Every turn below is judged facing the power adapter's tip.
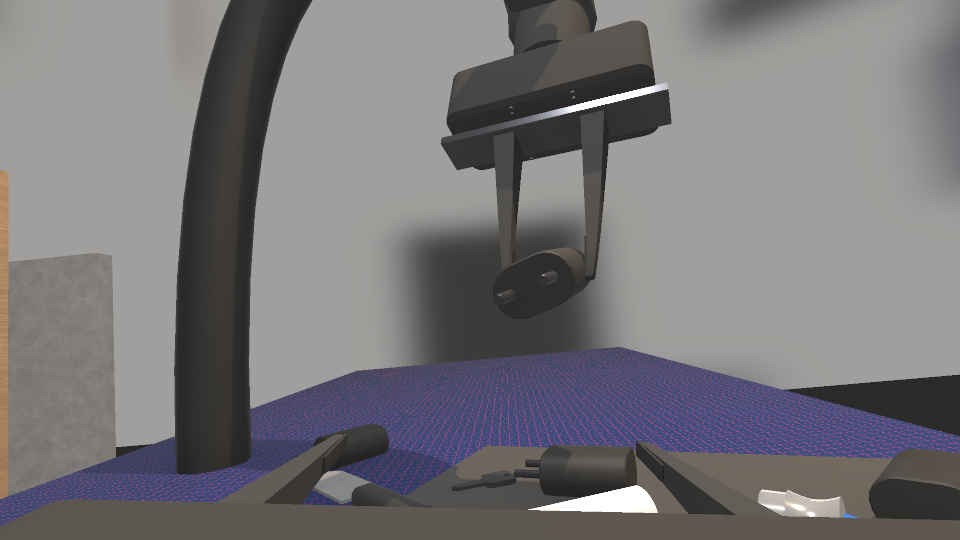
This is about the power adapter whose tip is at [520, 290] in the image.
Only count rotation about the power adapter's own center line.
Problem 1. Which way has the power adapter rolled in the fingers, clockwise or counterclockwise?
Counterclockwise
